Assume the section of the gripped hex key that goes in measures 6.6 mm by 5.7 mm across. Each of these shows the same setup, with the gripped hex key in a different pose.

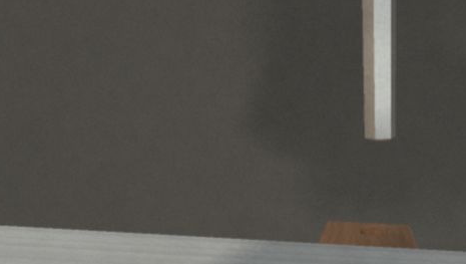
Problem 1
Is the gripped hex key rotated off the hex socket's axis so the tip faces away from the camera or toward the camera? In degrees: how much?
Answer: 4° away
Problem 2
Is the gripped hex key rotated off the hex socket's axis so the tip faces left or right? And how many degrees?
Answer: 4° right
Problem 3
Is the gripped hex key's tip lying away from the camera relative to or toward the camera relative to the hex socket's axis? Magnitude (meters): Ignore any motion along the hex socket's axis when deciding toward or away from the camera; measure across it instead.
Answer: 0.0020 m toward

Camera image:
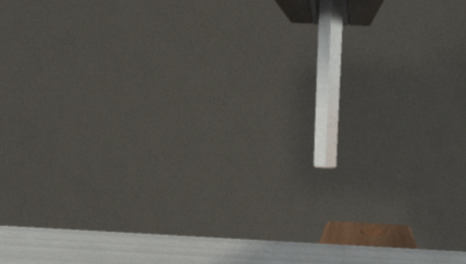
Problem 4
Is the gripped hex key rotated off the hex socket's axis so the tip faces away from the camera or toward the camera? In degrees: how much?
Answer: 1° toward
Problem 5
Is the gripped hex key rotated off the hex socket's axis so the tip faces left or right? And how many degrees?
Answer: 0°
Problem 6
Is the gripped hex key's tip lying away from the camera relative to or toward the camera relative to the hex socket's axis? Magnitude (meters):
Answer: 0.0186 m away

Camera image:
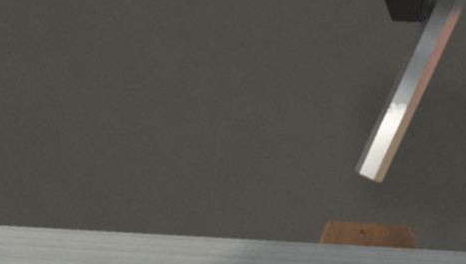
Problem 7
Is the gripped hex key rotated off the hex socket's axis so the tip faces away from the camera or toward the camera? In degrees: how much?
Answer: 3° toward
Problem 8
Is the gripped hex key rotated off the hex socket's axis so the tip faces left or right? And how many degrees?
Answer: 22° left

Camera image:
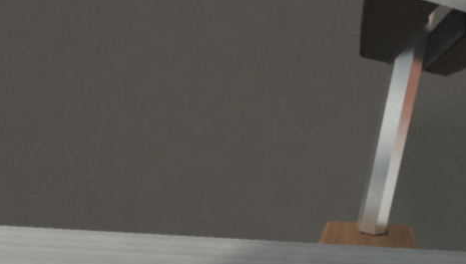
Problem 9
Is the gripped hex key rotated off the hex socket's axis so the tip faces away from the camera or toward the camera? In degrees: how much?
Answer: 2° away
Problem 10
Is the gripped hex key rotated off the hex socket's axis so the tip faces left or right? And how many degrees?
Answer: 8° left
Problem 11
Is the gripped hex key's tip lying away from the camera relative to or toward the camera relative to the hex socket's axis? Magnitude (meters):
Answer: 0.0015 m toward

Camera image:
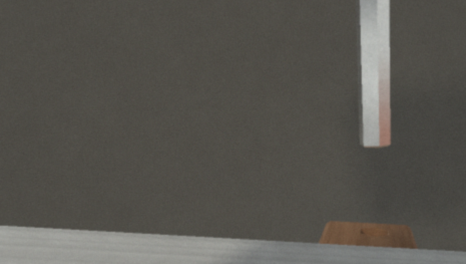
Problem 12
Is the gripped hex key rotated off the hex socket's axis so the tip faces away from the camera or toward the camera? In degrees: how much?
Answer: 4° away
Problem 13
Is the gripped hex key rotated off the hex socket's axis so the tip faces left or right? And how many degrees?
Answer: 4° right
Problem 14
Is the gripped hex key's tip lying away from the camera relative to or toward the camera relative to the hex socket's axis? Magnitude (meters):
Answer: 0.0033 m toward

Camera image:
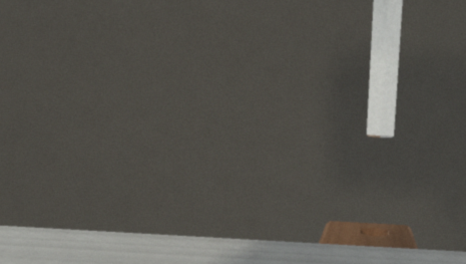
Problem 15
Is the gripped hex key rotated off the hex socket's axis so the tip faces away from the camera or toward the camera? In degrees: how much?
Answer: 0°
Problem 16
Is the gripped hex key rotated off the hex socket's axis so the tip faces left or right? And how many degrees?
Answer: 0°
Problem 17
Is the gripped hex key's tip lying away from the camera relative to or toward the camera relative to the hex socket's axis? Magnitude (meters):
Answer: 0.0000 m

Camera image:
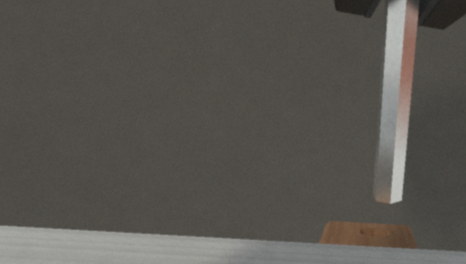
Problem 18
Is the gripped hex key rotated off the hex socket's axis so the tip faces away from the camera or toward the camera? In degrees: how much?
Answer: 10° away
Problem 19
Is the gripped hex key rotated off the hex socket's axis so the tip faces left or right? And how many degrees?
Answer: 0°
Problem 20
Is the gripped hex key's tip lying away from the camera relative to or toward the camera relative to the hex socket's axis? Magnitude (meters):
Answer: 0.0008 m toward

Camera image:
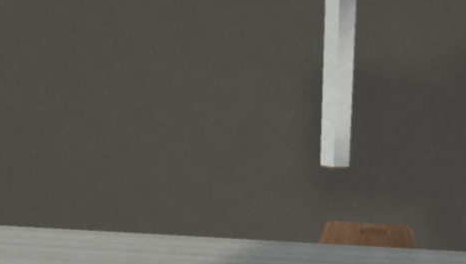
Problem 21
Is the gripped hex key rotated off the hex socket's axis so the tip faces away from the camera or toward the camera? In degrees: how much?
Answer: 0°
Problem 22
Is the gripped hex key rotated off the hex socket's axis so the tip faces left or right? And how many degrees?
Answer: 0°
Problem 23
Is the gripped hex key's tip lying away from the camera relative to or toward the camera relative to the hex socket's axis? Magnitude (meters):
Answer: 0.0061 m toward
